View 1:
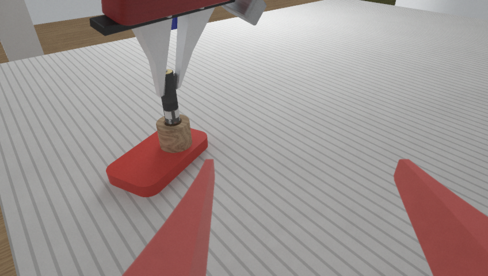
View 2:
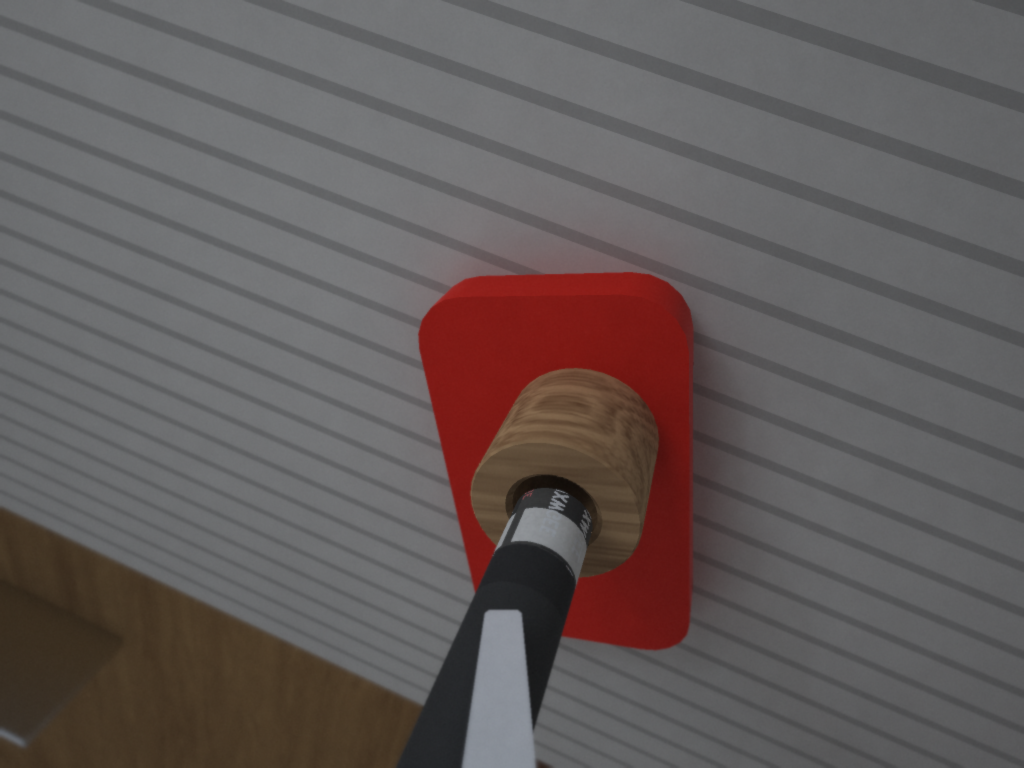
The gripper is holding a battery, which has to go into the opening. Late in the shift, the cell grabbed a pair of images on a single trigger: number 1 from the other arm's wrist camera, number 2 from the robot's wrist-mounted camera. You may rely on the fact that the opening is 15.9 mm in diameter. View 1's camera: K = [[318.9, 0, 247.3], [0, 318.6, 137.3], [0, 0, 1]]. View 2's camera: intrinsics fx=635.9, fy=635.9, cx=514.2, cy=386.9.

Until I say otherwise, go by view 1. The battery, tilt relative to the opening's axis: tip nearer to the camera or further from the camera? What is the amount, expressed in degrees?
0 degrees
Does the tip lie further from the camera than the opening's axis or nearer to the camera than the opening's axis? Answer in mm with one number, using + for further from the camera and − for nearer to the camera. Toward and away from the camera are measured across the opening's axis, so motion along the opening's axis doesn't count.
-0.3
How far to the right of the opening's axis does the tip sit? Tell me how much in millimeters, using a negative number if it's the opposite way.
+0.3
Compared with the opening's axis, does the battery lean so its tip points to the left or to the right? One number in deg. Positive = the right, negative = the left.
0
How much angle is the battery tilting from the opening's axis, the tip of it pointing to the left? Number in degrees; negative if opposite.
0
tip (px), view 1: x=172, y=120
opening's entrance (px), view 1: x=172, y=121
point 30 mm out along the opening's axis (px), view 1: x=168, y=93
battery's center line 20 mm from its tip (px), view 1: x=169, y=102
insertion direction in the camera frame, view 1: [0.01, 0.84, 0.55]
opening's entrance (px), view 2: x=552, y=514
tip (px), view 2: x=553, y=518
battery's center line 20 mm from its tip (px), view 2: x=521, y=604
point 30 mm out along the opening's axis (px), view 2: x=500, y=653
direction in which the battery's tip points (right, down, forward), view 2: [0.30, -0.49, 0.82]
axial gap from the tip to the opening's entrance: 1.1 mm
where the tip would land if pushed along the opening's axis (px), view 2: x=555, y=514
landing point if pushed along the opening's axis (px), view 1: x=173, y=121
